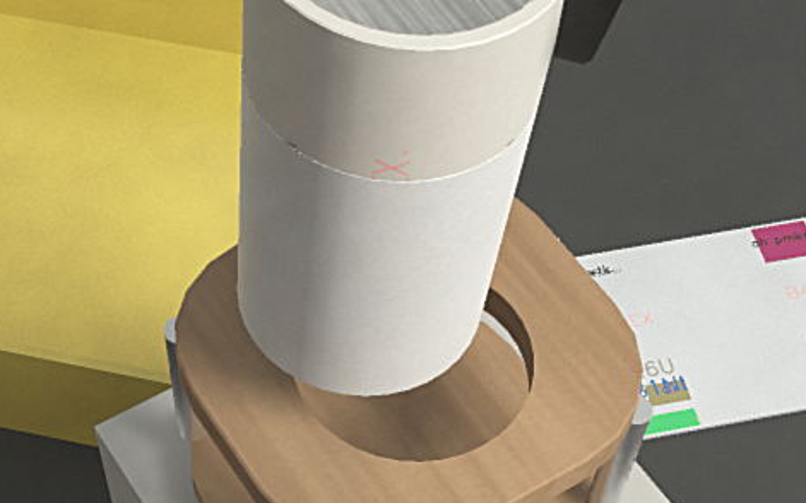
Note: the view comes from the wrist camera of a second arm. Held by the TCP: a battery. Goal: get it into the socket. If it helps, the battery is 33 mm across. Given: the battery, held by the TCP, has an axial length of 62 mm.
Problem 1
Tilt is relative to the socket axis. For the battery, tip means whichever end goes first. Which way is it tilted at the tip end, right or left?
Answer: left

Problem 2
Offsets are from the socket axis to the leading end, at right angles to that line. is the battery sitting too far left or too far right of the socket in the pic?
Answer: too far left

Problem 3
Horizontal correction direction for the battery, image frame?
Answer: right

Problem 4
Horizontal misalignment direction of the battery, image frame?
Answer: left

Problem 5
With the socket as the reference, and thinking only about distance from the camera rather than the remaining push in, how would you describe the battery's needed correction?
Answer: Closer to the camera

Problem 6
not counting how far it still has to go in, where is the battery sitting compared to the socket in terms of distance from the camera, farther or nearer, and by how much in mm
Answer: farther, 2 mm

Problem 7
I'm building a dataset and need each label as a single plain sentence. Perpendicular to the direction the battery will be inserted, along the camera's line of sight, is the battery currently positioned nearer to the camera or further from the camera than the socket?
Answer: It is positioned further from the camera.
